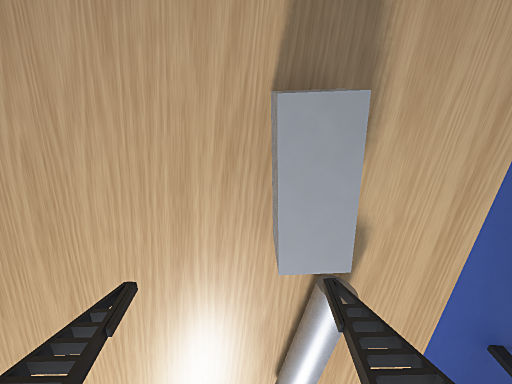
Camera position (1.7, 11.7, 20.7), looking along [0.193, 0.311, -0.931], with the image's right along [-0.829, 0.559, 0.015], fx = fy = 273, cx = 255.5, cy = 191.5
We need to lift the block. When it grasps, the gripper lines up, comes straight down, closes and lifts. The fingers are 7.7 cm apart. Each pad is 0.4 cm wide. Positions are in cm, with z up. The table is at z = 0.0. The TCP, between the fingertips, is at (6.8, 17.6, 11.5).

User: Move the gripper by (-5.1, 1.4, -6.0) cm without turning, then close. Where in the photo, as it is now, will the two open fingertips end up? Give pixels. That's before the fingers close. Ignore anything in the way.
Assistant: (255, 193) and (383, 191)

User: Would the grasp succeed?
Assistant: No
